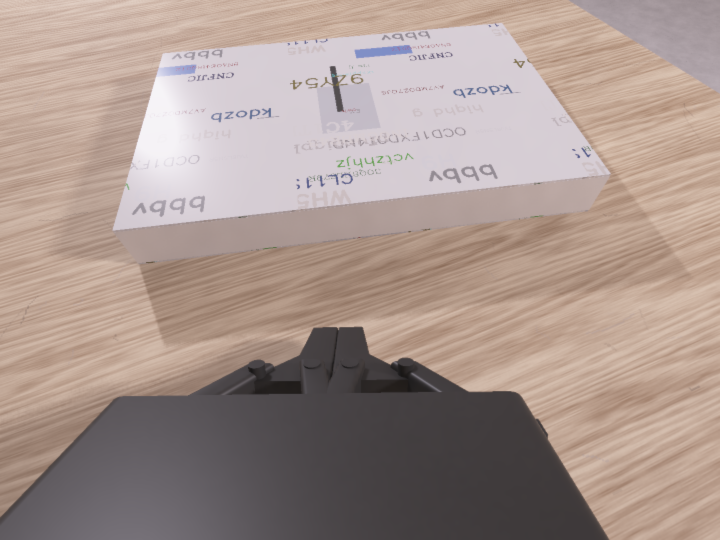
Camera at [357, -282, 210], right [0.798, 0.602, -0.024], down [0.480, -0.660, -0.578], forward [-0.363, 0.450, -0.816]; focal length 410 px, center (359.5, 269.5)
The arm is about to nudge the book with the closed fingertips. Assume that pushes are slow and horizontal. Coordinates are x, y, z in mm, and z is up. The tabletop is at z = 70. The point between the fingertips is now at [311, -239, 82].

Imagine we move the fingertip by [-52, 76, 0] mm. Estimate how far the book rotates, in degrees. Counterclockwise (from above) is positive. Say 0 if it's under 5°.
0
